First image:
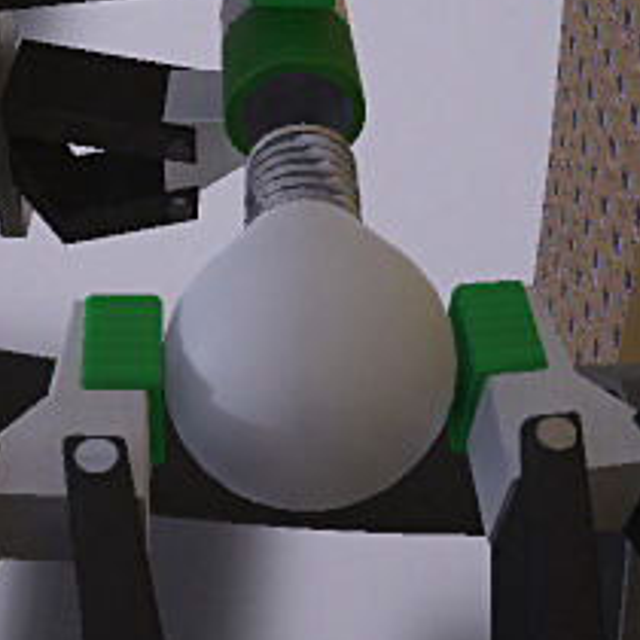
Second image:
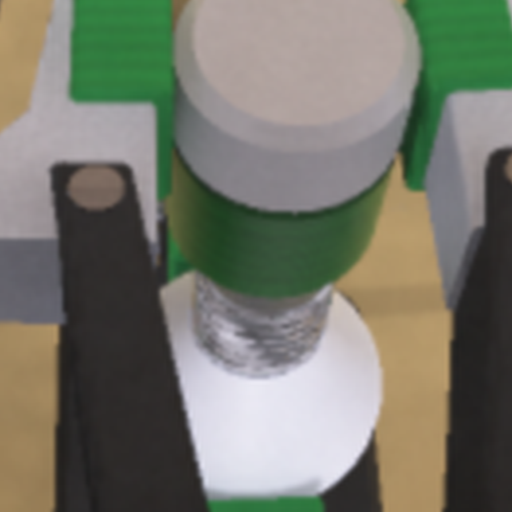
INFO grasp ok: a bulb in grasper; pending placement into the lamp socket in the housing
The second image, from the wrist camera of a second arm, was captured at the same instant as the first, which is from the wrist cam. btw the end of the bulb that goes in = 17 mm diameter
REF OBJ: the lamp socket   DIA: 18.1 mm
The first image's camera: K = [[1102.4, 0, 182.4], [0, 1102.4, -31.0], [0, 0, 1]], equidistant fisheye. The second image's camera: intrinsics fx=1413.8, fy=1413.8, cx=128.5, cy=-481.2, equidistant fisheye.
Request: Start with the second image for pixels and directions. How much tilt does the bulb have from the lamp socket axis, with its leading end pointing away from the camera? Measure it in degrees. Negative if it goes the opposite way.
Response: 2
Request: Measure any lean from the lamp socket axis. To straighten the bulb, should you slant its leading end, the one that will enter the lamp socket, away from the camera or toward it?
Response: toward
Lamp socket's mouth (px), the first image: (295, 118)
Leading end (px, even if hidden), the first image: (300, 163)
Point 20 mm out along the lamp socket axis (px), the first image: (305, 204)
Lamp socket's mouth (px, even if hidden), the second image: (272, 207)
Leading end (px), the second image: (268, 255)
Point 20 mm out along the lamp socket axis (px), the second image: (259, 285)
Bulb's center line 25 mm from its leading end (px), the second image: (253, 346)
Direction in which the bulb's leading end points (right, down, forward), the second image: [0.01, -0.86, -0.51]
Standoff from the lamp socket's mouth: 1.2 cm
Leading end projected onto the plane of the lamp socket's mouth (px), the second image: (277, 208)
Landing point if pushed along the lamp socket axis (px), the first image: (295, 115)
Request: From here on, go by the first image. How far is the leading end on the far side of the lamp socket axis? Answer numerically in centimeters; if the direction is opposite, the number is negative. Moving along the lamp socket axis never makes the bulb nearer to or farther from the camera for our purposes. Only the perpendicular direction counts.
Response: -0.1
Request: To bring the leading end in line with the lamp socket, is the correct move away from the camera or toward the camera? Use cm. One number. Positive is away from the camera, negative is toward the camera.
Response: 0.1
